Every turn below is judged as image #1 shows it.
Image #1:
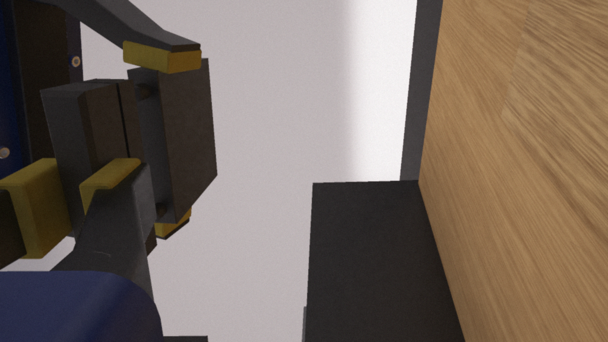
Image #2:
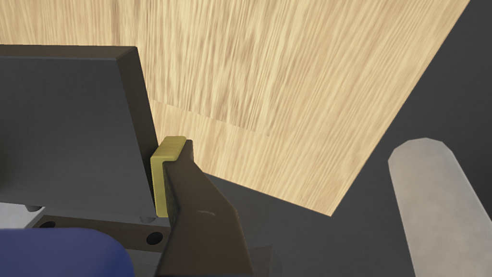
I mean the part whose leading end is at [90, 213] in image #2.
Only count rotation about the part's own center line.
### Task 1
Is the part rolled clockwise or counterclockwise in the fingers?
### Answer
Counterclockwise
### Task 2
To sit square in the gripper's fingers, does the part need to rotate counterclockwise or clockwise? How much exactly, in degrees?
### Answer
10 degrees clockwise
